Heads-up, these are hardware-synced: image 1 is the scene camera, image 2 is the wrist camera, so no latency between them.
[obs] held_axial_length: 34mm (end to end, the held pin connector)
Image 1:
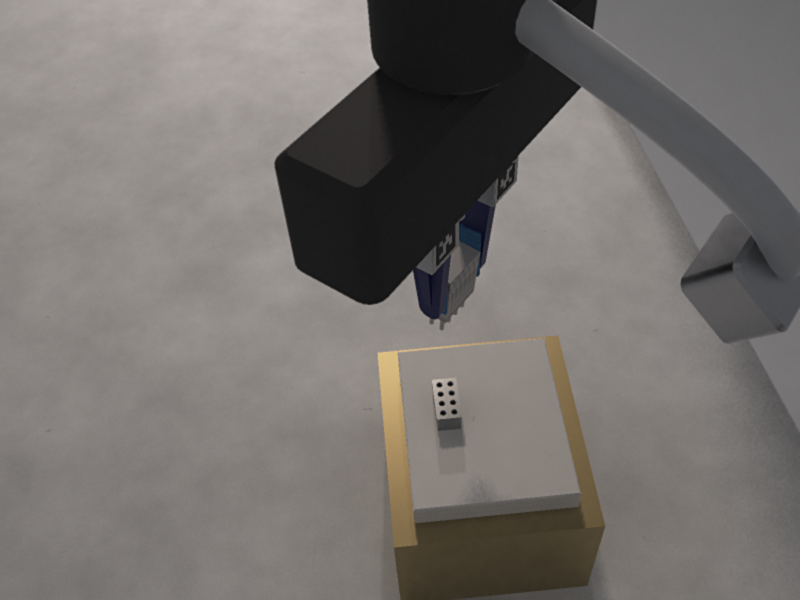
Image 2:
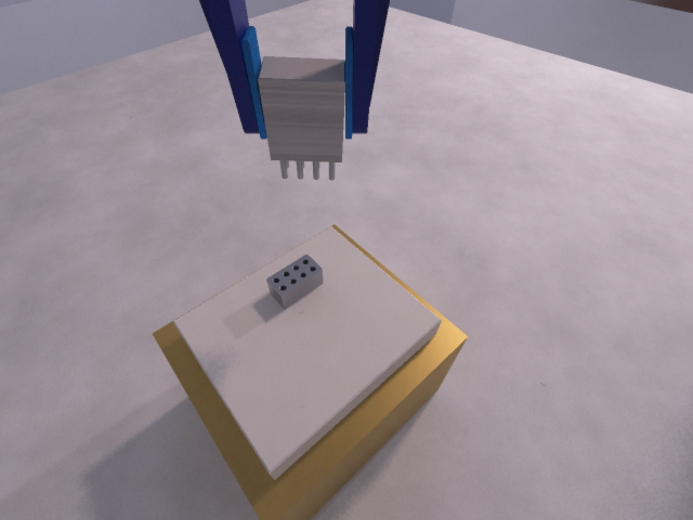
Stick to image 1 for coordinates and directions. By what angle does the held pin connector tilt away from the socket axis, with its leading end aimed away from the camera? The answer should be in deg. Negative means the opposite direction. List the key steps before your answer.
If it were straight, the held pin connector would be seen about 39° from end-on
It's seen about 38° from end-on
Its tail end leans 39 - 38 = 1° toward the camera, so its leading end points away from the camera
Final answer: 1
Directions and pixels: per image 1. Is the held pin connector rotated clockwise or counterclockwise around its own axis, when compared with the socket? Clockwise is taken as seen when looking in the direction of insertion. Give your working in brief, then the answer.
Across its leading end, its midline runs from (440, 310) to (453, 318)
Matched to the socket, that would run from (438, 314) to (454, 313)
So it's rolled about 41° clockwise
Final answer: clockwise
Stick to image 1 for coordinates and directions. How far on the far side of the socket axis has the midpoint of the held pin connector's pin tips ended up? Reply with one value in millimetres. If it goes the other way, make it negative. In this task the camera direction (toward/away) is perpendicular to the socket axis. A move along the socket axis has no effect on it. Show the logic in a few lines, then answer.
Image 1: leading end at (446, 314), socket at (446, 398)
Image 2: leading end at (308, 172), socket at (294, 274)
Let g be the gap along the axis, d the offset away from image 1's camera, and s the offset to the right in image 1
s ≈ 0.4 mm
In image 1 it looks 35.3 mm out along the axis: 0.55 g + 0.84 d = 35.3
In image 2 it looks 10.4 mm across the axis (right is positive): 0.93 d + 0.37 s = 10.4
Solving: g = 47.3 mm, d = 11.0 mm
Final answer: 11.0
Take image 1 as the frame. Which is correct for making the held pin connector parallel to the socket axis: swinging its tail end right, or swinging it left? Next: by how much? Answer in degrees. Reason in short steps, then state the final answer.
Leading end at (446, 314)
30 mm back along its center line: (452, 267)
If it were straight, that would be at (446, 266)
The difference has a component of 6.8 px right
At about 2.53 px/mm, that's 6.8 / 2.53 = 2.7 mm
Its tail end leans asin(2.7 / 30) = 5° that way, so its leading end points left
Final answer: left, 5°
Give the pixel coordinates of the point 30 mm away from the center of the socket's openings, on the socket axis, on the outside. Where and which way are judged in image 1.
(446, 359)
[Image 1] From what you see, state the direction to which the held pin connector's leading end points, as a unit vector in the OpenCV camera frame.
[-0.05, 0.62, 0.78]
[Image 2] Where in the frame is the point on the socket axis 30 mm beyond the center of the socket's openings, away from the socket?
(285, 223)
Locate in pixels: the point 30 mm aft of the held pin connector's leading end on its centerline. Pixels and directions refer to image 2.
(304, 83)
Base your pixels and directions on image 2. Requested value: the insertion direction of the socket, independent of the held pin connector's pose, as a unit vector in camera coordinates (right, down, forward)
[0.00, 0.64, 0.77]
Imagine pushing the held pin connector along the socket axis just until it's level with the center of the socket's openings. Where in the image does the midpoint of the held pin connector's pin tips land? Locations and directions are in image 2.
(317, 263)
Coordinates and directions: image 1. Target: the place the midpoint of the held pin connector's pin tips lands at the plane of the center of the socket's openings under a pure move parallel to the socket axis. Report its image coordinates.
(447, 378)
